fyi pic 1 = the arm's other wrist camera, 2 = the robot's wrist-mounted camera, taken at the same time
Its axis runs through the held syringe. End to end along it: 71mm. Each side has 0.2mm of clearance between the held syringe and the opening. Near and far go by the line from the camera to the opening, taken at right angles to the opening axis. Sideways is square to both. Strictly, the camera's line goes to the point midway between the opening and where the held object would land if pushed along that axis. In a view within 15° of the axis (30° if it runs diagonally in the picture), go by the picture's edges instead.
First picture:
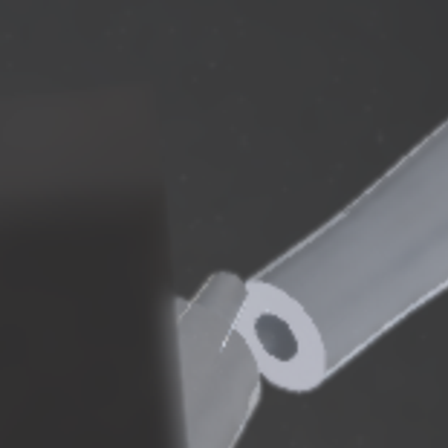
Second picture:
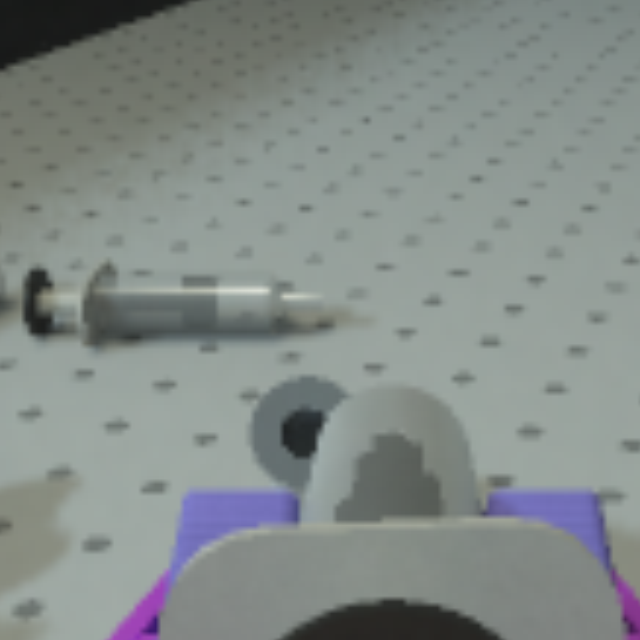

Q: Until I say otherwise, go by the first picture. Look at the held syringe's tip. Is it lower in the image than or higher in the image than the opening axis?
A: higher

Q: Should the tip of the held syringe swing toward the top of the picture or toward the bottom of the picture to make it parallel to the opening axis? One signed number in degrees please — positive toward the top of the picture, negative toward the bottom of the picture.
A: -15

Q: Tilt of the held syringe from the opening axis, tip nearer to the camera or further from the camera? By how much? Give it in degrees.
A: further, 16°

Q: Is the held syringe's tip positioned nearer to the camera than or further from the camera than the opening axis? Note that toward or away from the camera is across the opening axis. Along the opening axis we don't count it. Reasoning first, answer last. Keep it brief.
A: Tip at (227, 290), opening at (276, 337)
Gap along the axis ≈ 6.6 mm
Pushed straight in, it lands at (273, 258)
Its miss has a component of 44.8 px nearer to the camera
Scale that way ≈ 6.28 px/mm
Offset = 44.8 / 6.28 = 7.1 mm
So: nearer
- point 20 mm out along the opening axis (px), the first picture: (137, 442)
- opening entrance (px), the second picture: (306, 433)
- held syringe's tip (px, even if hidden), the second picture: (393, 427)
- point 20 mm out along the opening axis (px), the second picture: (287, 406)
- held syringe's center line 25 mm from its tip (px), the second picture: (392, 500)
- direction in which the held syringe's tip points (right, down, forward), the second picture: [-0.02, -0.23, 0.97]
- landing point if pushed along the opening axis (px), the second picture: (394, 435)

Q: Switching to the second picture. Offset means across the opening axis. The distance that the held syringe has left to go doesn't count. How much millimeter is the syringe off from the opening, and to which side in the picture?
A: 9.6 mm to the right

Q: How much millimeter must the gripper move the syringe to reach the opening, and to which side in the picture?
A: 9.6 mm to the left
